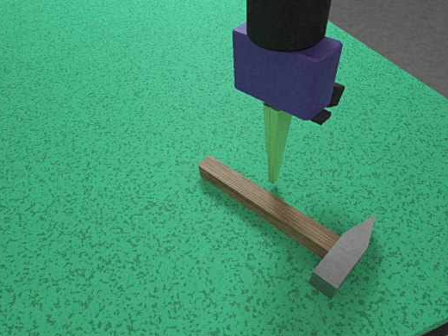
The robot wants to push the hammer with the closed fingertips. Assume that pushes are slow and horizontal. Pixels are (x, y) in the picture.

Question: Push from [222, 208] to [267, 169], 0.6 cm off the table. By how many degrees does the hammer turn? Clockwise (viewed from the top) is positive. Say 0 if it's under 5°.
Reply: 26
